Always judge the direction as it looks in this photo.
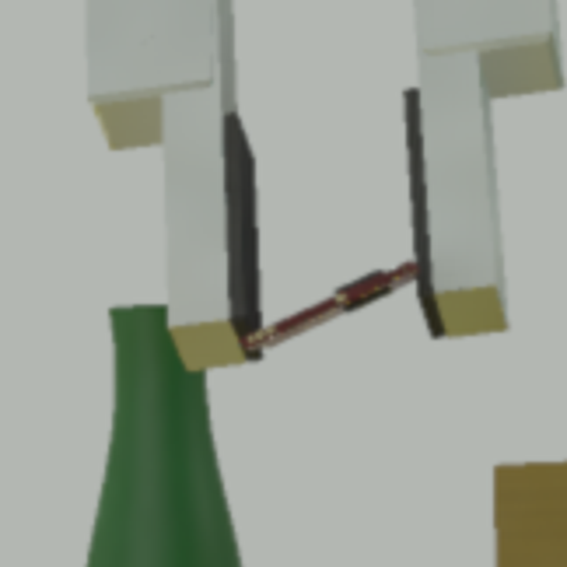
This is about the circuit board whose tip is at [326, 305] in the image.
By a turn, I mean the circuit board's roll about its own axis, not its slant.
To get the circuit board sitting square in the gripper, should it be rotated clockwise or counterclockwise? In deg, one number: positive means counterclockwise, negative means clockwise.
-18
